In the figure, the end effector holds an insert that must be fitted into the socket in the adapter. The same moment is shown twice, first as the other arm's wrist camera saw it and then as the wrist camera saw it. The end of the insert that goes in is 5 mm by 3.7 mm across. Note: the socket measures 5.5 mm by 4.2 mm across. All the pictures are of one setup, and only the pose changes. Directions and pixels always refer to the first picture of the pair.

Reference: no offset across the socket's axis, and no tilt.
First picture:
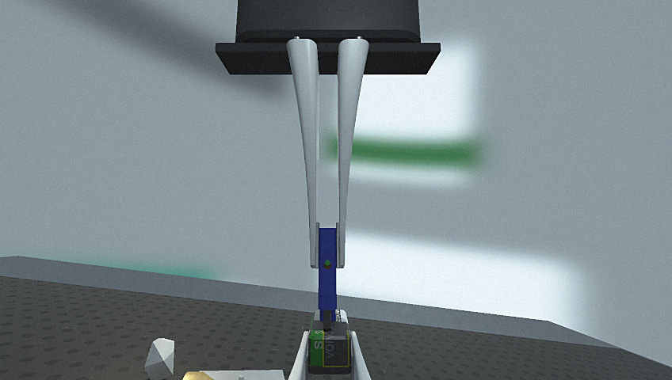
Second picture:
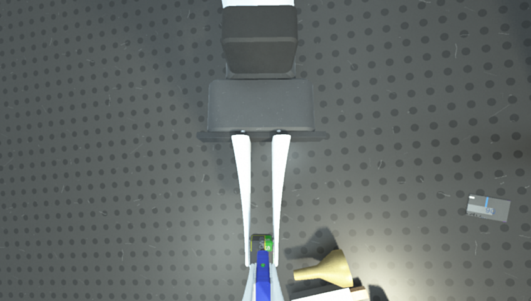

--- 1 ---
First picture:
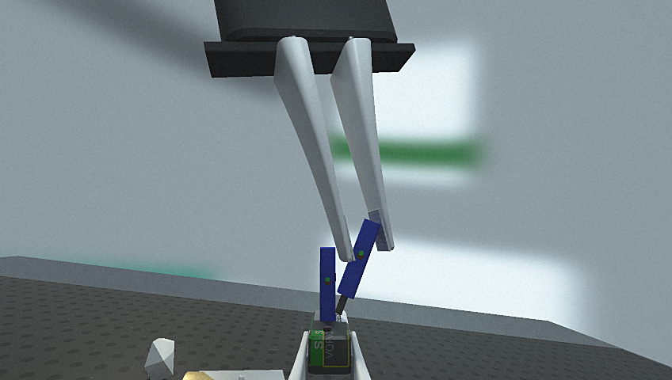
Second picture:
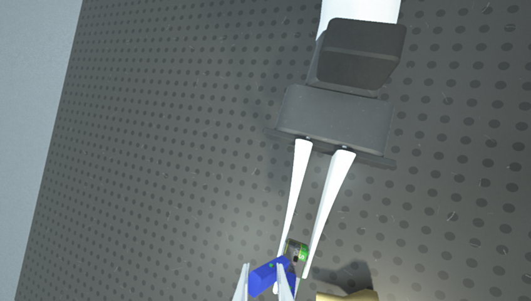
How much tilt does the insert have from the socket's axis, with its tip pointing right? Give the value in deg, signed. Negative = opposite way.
-22

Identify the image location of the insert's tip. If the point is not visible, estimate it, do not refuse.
(338, 312)

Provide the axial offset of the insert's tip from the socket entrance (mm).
8 mm
